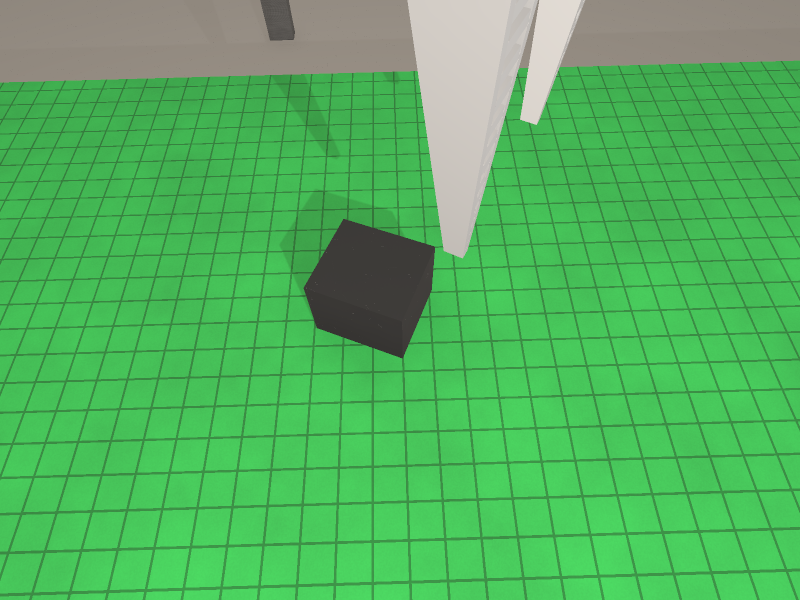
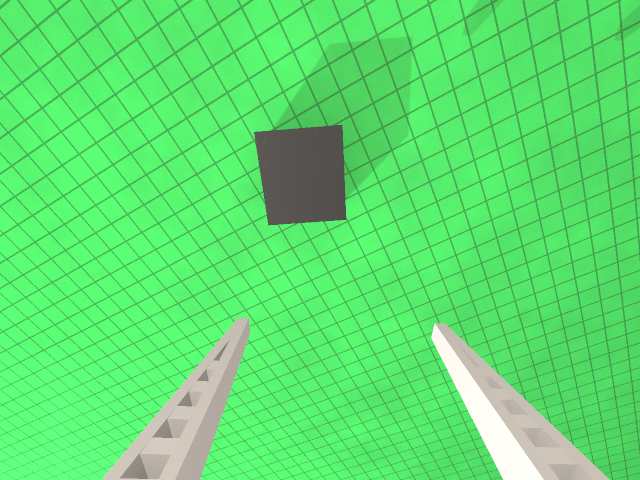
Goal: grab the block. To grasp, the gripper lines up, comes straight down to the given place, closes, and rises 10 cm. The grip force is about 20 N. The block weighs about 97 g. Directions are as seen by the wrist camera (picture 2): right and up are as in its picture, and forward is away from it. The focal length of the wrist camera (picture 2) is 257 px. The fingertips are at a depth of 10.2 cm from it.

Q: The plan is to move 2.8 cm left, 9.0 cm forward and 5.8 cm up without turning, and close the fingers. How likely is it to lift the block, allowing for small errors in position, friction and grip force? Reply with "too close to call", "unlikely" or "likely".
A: too close to call
